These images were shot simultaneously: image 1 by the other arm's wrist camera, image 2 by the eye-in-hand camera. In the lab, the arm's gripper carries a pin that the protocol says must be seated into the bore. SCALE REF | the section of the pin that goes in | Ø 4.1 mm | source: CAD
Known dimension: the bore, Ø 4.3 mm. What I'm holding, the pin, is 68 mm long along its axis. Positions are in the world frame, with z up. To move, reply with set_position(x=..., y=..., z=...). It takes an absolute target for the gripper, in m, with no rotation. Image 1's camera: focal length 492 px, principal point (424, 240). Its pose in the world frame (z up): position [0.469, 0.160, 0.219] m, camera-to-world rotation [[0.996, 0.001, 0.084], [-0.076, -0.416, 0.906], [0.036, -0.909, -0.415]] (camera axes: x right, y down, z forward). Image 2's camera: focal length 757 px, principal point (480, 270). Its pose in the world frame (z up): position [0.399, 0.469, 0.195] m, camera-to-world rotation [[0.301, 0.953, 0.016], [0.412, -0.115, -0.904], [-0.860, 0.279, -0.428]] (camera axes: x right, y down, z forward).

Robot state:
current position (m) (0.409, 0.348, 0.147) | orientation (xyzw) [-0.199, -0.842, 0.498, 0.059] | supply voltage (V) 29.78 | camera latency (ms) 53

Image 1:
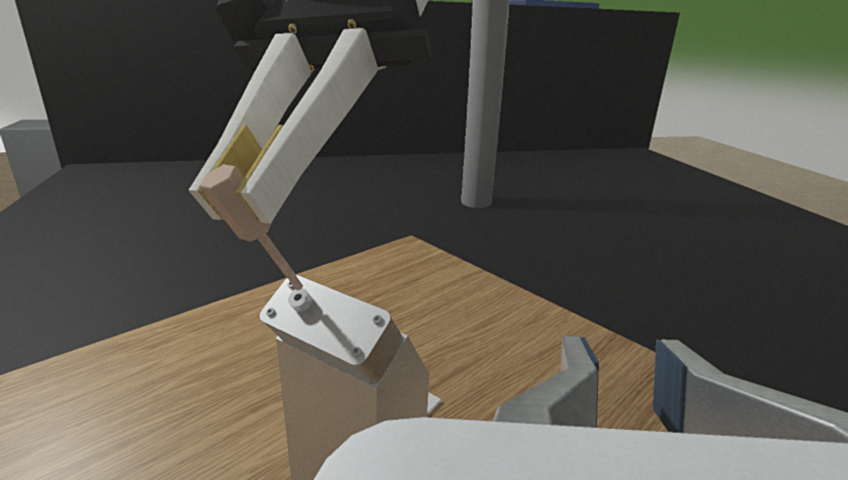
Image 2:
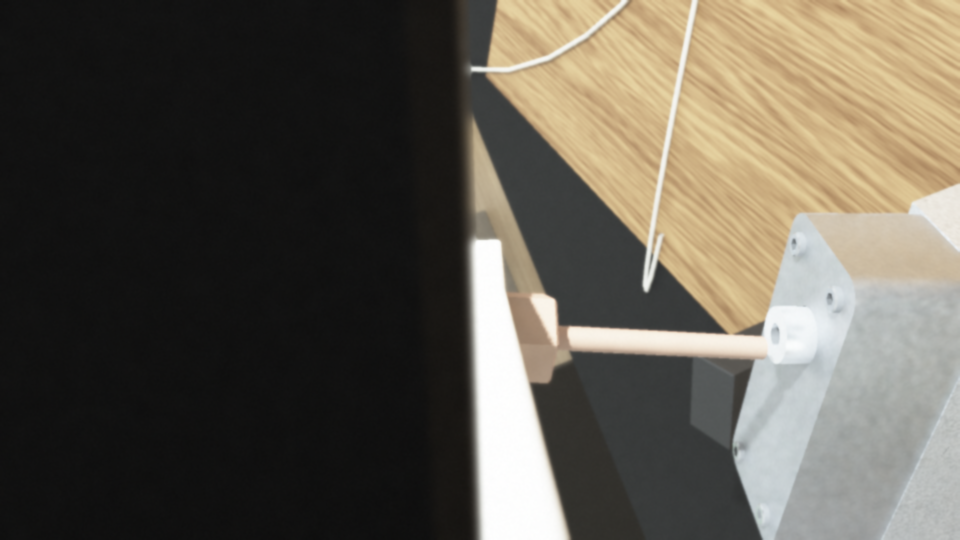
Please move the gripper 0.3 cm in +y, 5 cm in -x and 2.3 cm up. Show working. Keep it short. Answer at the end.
Now at (0.409, 0.348, 0.147)
Move by (-0.050, 0.003, 0.023)
x: 0.409 - 0.050 = 0.359
y: 0.348 + 0.003 = 0.351
z: 0.147 + 0.023 = 0.170
Answer: set_position(x=0.359, y=0.351, z=0.170)
